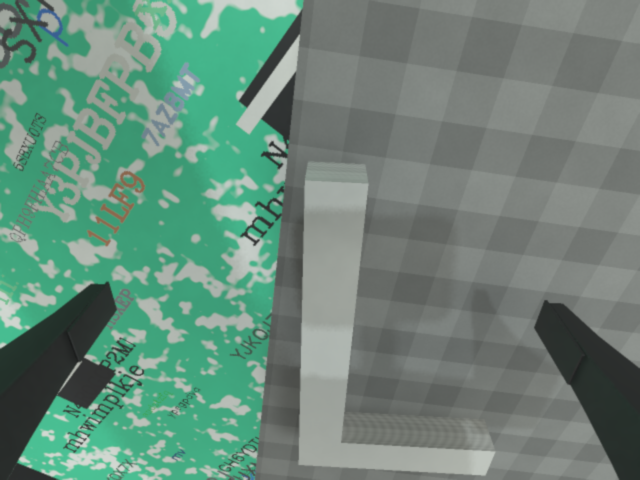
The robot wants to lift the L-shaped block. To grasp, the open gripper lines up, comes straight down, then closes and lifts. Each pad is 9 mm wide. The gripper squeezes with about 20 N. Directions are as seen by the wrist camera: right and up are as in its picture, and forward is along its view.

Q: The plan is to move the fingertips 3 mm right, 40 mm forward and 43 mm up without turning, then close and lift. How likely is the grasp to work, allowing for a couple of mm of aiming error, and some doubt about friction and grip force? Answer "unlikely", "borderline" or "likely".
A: borderline

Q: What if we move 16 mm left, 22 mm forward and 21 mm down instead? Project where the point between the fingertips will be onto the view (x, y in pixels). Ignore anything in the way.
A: (270, 360)

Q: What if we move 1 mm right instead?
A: (329, 304)

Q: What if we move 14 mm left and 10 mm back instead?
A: (264, 311)

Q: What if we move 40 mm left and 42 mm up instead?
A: (166, 138)
